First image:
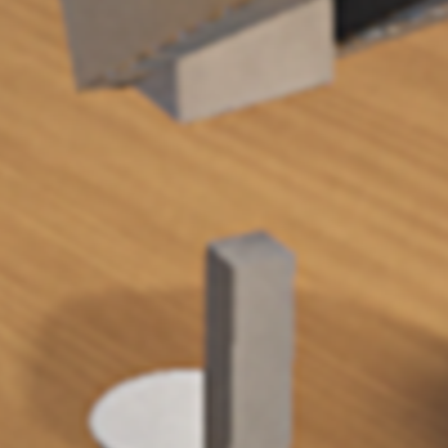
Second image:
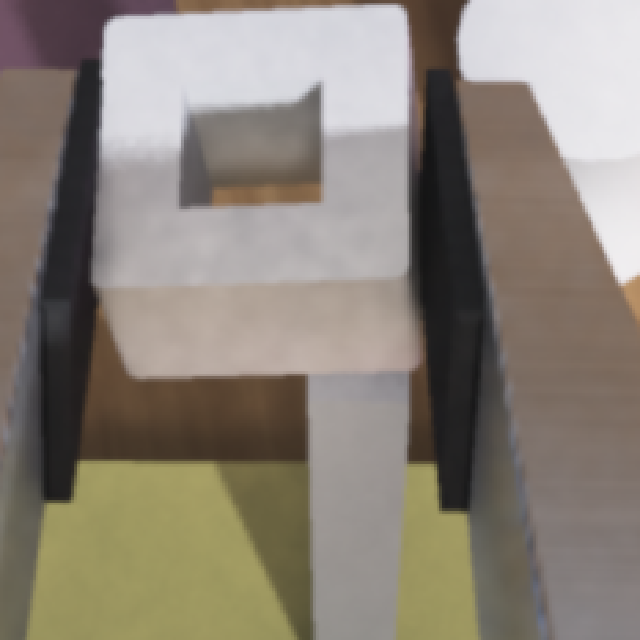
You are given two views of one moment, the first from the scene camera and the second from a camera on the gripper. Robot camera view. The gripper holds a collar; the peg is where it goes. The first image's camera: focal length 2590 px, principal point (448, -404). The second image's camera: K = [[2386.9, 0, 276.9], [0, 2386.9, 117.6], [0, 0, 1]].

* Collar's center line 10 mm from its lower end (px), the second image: (255, 158)
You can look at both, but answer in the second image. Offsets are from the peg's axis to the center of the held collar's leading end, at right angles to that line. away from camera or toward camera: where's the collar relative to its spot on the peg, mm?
toward camera, 2.0 mm
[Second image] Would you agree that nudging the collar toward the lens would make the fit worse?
Yes
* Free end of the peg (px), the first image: (249, 248)
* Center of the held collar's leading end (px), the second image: (276, 243)
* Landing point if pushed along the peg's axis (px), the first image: (215, 266)
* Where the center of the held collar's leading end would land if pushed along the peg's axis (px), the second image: (282, 383)
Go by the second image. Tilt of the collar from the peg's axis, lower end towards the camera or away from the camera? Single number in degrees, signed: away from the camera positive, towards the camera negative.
0
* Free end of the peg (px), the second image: (358, 355)
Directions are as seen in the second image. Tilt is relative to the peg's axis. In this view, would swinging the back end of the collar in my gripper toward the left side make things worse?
Yes
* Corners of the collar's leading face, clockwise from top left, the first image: (102, 67), (255, 26), (337, 82), (179, 127)
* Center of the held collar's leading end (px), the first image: (218, 74)
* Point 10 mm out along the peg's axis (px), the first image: (252, 151)
